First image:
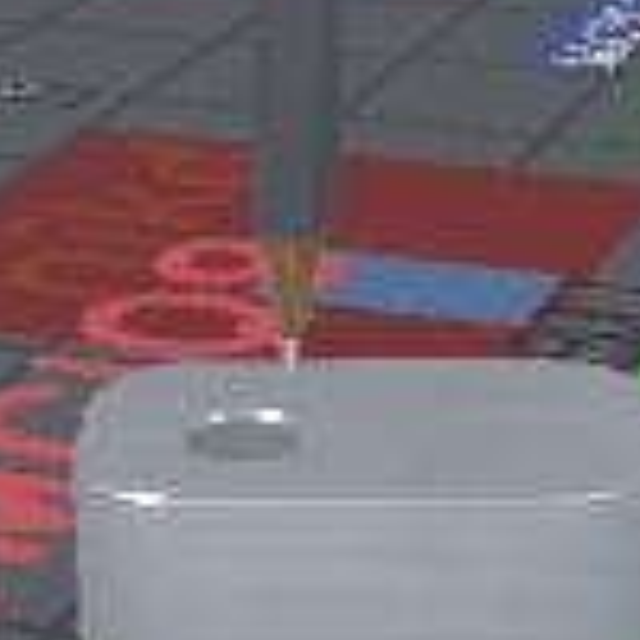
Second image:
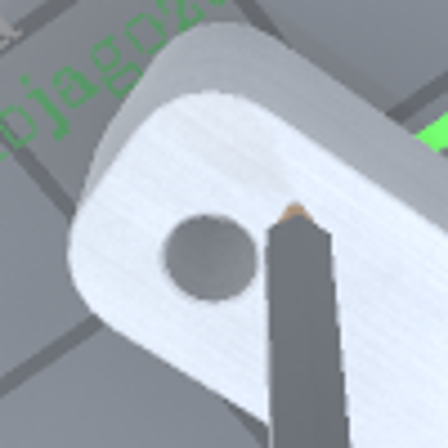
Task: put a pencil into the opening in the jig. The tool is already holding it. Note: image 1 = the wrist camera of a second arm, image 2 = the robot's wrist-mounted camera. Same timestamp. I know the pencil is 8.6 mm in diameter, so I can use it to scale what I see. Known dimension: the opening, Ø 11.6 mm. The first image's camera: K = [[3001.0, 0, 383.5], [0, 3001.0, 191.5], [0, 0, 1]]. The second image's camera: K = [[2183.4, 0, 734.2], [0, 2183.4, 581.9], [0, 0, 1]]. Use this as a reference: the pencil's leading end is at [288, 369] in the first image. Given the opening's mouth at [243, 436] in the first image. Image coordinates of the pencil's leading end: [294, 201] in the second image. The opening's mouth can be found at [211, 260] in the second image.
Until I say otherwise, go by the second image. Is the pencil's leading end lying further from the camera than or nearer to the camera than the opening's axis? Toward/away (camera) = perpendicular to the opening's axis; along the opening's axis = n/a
Nearer
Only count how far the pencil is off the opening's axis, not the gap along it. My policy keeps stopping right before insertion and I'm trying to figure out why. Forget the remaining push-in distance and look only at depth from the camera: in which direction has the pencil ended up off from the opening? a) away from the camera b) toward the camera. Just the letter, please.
b
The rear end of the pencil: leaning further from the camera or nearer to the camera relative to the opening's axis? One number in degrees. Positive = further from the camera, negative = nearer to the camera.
1
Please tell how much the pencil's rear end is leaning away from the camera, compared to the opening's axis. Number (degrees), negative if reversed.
1
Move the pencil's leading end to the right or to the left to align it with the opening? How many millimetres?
Left, 9 mm
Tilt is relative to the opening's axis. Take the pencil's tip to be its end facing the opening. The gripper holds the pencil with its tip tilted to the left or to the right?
The tip is tilted to the left.
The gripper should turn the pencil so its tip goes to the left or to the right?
So the tip goes to the right.
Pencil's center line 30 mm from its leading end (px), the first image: [296, 91]
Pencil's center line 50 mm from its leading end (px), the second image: [304, 366]
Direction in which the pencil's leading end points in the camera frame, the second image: [-0.19, -0.50, 0.85]
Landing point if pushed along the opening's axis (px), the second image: [294, 197]
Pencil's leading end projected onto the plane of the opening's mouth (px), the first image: [288, 385]
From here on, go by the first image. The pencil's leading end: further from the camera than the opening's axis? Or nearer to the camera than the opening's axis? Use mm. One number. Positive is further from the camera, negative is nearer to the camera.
13
